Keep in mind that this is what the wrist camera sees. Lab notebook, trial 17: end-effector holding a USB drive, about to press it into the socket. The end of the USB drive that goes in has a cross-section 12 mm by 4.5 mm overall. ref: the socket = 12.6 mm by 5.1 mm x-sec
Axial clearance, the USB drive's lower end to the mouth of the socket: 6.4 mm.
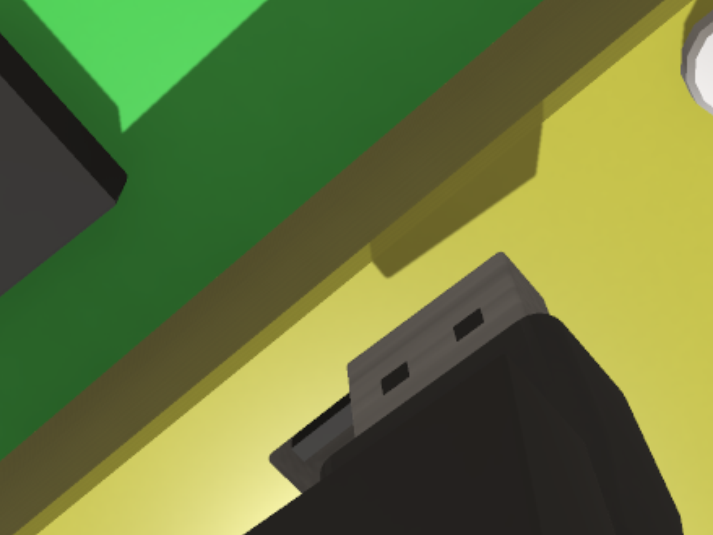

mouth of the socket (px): (357, 430)
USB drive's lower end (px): (443, 331)
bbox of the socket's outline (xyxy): [264, 350, 453, 505]
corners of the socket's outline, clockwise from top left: (264, 458), (403, 350), (453, 401), (314, 505)
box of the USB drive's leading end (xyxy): [344, 247, 545, 411]
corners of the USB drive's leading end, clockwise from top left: (344, 363), (500, 247), (545, 299), (389, 411)
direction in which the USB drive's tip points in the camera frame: [-0.02, -0.43, 0.90]
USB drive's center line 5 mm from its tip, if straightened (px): (448, 369)
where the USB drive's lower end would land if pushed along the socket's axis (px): (438, 289)
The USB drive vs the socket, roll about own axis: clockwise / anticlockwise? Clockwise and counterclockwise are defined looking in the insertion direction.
clockwise
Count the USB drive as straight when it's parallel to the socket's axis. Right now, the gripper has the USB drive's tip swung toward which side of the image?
Left
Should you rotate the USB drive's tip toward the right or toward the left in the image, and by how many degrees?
Toward the right, 4°
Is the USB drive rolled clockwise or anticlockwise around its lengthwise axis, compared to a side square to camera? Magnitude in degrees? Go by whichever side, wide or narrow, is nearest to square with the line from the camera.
25° anticlockwise
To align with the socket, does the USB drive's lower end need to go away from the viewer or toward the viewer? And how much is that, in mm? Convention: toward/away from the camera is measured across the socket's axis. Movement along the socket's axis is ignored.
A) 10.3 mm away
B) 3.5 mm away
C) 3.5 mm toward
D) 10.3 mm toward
A
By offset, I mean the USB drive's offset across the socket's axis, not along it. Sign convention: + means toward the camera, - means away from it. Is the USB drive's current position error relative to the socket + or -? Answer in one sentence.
The error is +.
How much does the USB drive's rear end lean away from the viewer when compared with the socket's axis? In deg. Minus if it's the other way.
2
